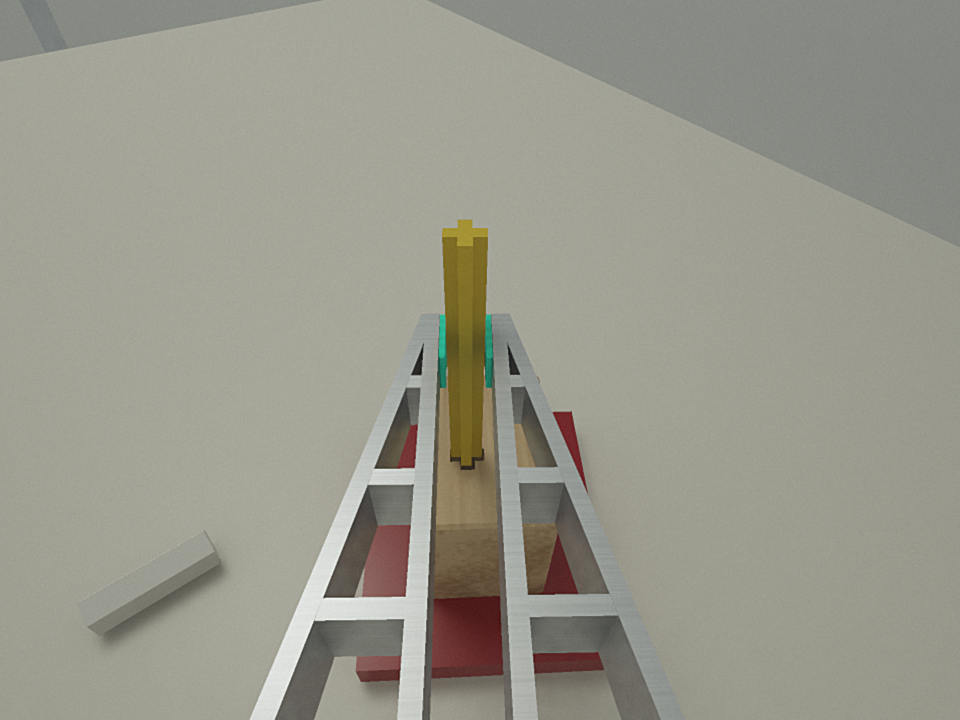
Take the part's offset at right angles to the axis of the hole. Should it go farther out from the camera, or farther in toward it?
Farther out from the camera, 0.7 mm.
